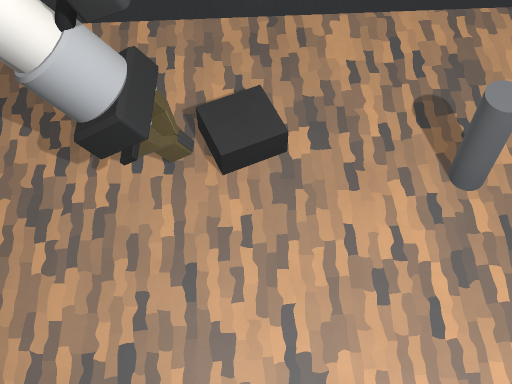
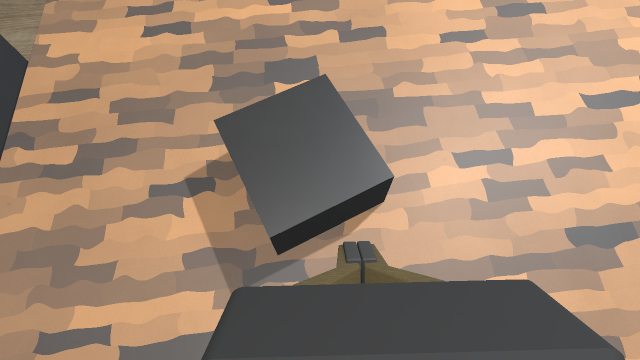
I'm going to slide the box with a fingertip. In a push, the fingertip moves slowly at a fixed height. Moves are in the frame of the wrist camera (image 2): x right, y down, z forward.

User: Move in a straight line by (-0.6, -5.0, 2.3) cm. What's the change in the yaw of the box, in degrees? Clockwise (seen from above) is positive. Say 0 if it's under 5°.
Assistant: -36

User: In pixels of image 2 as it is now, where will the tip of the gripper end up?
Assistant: (338, 153)

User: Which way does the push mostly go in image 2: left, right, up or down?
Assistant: up

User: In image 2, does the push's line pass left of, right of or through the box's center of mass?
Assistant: Right of it

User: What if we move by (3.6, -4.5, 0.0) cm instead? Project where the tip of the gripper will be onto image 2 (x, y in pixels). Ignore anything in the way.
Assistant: (444, 163)

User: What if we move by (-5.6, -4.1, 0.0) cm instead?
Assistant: (220, 172)
